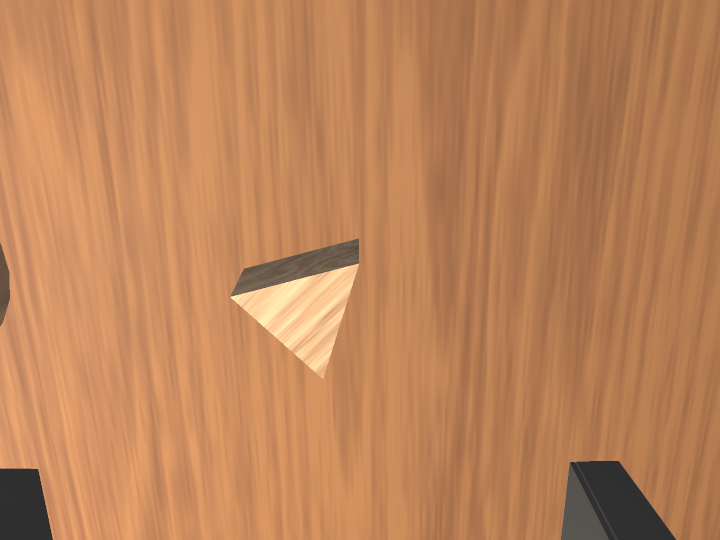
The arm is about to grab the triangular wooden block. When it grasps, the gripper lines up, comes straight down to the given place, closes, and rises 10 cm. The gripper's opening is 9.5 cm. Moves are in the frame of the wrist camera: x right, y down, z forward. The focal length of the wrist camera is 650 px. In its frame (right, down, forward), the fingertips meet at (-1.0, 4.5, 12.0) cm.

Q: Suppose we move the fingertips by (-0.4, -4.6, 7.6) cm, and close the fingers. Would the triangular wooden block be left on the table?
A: No
